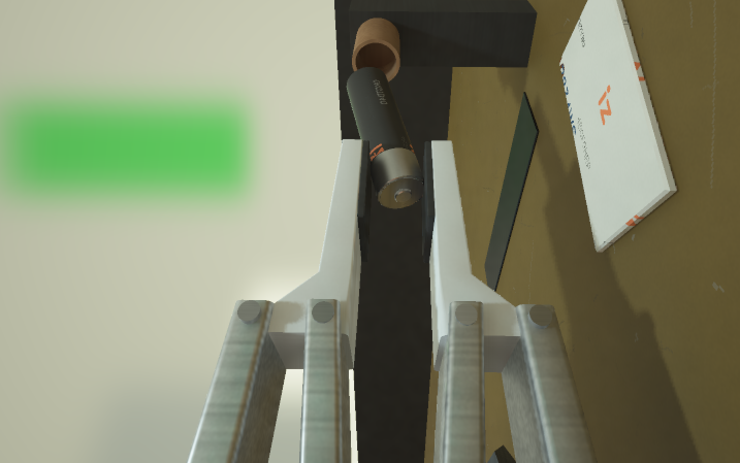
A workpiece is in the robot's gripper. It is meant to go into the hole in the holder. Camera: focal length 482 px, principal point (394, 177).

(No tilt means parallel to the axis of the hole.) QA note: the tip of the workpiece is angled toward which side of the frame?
Left
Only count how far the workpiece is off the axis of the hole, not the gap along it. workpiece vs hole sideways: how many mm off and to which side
3 mm, left
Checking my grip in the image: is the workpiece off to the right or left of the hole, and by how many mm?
Left, 3 mm
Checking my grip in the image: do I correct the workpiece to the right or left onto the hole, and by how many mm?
Right, 3 mm
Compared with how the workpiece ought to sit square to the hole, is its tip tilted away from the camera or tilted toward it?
Toward it
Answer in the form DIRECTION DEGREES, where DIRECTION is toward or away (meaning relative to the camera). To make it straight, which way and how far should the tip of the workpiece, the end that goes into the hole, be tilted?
away 12
